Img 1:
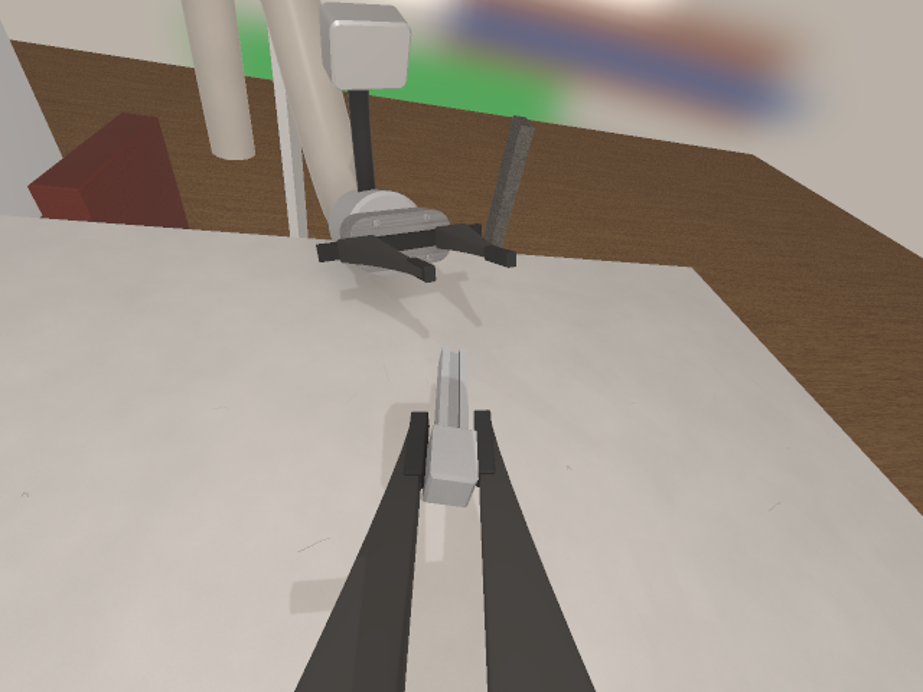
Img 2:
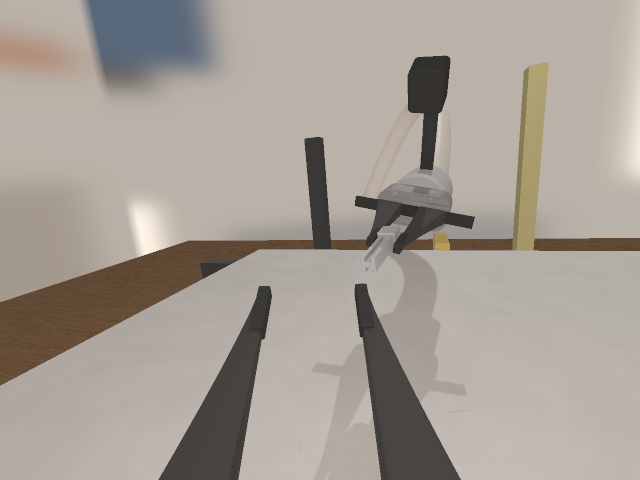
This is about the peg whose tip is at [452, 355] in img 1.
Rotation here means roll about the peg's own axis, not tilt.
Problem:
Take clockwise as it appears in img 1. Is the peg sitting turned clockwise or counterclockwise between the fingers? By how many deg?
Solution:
clockwise, 15°
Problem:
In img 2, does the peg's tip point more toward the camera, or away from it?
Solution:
toward
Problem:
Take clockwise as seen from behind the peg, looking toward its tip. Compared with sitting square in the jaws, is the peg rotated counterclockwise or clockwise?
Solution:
clockwise
